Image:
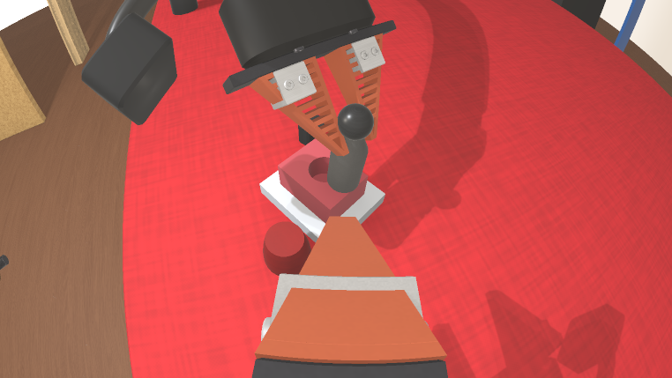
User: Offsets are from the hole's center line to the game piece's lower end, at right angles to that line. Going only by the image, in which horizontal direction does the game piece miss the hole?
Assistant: Rightward
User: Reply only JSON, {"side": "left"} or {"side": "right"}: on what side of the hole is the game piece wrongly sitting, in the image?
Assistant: {"side": "right"}
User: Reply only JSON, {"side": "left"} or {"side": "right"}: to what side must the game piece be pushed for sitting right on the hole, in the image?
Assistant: {"side": "left"}
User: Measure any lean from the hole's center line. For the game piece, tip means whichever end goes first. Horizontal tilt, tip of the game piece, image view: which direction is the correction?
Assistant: Right
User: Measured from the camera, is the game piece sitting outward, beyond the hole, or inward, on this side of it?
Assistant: Inward
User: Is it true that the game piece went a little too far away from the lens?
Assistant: No
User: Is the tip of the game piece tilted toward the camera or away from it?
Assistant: away
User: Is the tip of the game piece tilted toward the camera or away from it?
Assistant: away
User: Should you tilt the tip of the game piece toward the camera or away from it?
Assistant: toward
